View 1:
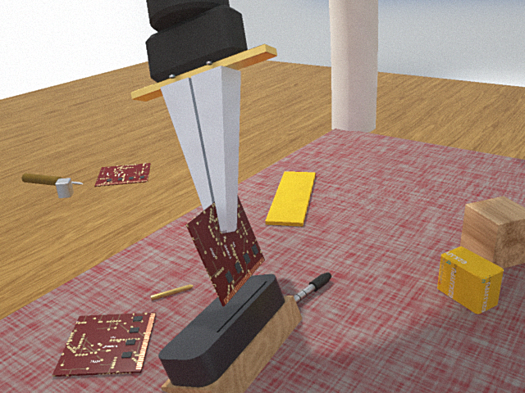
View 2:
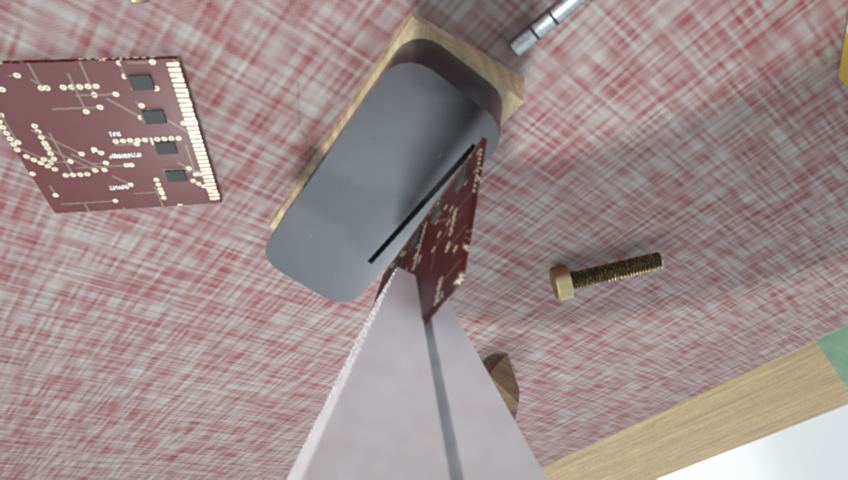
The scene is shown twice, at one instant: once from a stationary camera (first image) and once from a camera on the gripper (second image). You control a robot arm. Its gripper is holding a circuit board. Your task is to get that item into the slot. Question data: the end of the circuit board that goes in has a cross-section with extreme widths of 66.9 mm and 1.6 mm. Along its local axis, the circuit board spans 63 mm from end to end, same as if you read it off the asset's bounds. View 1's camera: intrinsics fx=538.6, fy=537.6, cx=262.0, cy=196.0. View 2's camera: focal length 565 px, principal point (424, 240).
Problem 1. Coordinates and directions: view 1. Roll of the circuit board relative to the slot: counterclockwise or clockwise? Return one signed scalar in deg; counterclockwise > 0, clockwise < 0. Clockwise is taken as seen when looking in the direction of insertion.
6
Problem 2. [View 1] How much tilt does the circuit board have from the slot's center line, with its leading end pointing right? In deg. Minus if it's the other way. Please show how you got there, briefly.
Leading end at (245, 281)
50 mm back along its center line: (219, 221)
If it were straight, that would be at (219, 221)
The difference has a component of 0.8 px left
At about 1.41 px/mm, that's 0.8 / 1.41 = 0.6 mm
Its rear end leans asin(0.6 / 50) = 1° that way, so its leading end points right
So: 1
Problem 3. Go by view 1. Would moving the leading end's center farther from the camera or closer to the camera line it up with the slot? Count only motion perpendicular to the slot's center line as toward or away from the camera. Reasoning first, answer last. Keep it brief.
View 1: leading end at (245, 281), slot at (243, 304)
View 2: leading end at (430, 213), slot at (417, 209)
Let g be the gap along the axis, d the offset away from view 1's camera, and s the offset to the right in view 1
s ≈ 7.6 mm
In view 1 it looks 14.7 mm out along the axis: 0.92 g + 0.39 d = 14.7
In view 2 it looks 0.0 mm out along the axis: 0.59 g - 0.75 d - 0.3 s = 0.0
Solving: g = 12.9 mm, d = 7.1 mm
So: Closer
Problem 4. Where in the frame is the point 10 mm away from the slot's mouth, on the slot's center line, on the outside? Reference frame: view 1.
(238, 293)
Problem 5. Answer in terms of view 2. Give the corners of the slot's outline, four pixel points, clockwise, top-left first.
(471, 144), (476, 148), (372, 263), (368, 260)
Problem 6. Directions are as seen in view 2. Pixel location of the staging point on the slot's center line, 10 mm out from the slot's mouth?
(412, 226)
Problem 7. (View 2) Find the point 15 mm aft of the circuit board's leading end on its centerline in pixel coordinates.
(422, 240)
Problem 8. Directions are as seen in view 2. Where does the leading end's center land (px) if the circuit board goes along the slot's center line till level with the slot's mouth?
(435, 191)
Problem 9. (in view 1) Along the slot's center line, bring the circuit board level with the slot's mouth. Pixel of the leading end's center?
(251, 297)
